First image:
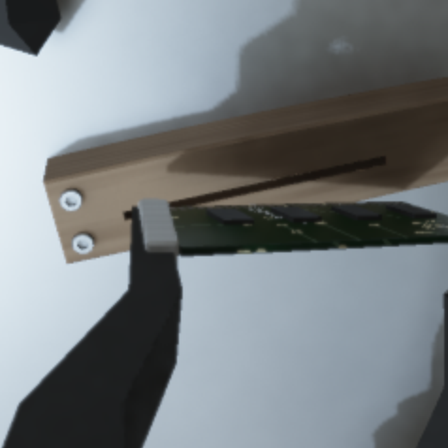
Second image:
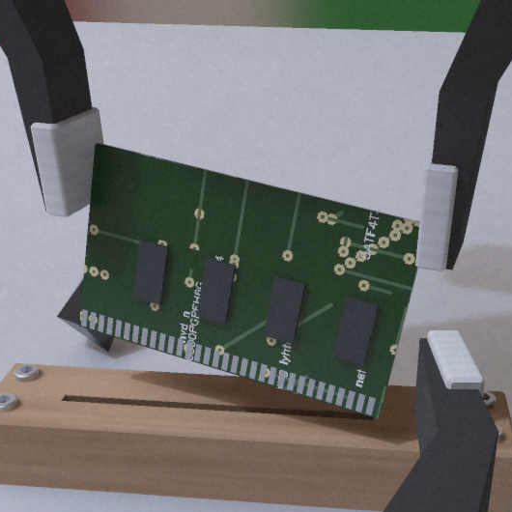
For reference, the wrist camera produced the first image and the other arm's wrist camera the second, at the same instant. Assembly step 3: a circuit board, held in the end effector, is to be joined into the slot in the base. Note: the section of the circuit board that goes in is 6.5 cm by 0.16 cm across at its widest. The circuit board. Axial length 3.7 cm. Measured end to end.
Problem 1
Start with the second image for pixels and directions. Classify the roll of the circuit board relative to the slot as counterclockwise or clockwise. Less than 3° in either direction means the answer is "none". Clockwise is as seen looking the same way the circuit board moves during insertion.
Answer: Clockwise
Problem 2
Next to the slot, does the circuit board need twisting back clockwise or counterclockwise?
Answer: counterclockwise
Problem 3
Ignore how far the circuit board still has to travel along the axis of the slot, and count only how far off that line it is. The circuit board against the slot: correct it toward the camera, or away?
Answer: away
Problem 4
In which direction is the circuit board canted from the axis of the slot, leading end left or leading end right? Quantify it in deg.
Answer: Left, 12°
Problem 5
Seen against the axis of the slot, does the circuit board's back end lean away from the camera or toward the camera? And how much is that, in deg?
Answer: Away, 10°
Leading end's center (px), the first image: [280, 207]
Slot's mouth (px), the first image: [259, 187]
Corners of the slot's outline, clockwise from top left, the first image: [126, 211], [383, 156], [384, 165], [128, 219]
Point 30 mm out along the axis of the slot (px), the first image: [295, 244]
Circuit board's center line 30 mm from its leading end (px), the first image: [343, 234]
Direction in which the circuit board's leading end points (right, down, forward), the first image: [-0.11, -0.21, 0.97]
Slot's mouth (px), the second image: [216, 406]
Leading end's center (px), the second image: [222, 369]
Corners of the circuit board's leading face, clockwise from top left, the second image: [84, 328], [88, 326], [373, 414], [372, 417]
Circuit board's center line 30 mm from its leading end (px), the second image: [247, 221]
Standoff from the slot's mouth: 10 mm
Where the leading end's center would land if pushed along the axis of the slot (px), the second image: [225, 410]
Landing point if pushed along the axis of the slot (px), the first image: [269, 190]
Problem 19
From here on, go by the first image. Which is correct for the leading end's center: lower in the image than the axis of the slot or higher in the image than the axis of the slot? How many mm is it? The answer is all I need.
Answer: Lower, 1 mm
